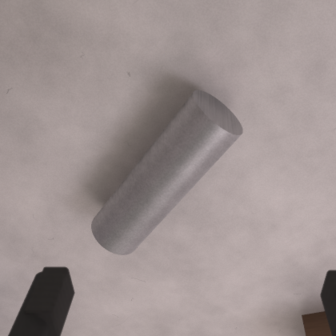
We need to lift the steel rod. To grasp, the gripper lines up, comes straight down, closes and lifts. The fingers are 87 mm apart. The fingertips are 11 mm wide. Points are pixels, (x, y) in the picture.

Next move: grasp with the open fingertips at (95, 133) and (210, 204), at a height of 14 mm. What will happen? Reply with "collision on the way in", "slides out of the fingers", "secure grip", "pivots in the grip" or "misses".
secure grip
